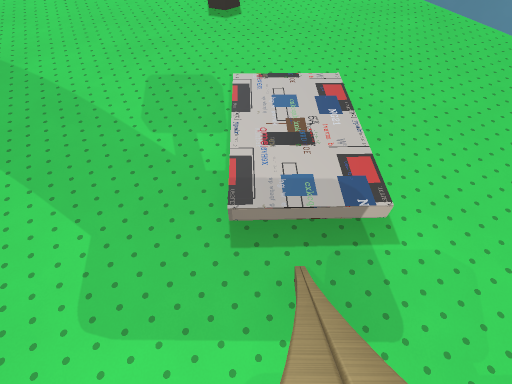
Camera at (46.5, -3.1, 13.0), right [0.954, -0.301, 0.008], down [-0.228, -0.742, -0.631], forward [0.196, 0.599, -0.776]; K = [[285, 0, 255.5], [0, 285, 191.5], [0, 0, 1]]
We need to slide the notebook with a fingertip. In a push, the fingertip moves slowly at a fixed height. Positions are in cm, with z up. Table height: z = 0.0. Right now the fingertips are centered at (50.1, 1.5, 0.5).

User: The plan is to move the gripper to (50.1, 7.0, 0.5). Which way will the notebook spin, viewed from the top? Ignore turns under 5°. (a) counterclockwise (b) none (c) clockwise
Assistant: c
